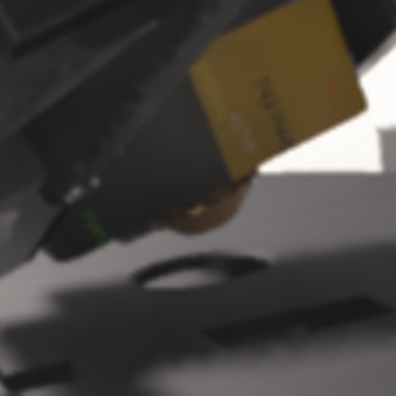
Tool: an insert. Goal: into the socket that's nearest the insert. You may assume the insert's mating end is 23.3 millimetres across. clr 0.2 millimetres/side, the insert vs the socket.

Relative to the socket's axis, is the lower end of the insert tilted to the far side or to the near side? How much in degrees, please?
7.5 degrees to the far side
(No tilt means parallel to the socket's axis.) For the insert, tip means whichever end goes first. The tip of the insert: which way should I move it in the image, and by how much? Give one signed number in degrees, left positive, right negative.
14.0°
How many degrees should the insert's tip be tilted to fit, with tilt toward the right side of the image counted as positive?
-14.0°
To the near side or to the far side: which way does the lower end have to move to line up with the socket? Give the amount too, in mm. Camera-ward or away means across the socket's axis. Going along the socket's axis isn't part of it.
Can't tell exactly from this view: somewhere between 6.0 mm to the near side and 6.0 mm to the far side. A closer look or another angle would help.
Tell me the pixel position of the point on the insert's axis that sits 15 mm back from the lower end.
[176, 141]
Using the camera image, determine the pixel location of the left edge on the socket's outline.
[133, 277]
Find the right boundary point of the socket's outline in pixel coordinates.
[270, 258]
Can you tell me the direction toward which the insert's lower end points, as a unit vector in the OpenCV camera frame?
[0.35, 0.84, 0.41]
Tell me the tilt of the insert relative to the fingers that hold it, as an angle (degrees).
65.4
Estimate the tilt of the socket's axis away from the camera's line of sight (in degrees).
77.6
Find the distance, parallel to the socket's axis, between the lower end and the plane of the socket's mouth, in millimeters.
7.5 mm
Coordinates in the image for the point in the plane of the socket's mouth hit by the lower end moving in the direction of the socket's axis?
[215, 263]
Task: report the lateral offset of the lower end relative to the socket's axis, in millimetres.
3.0
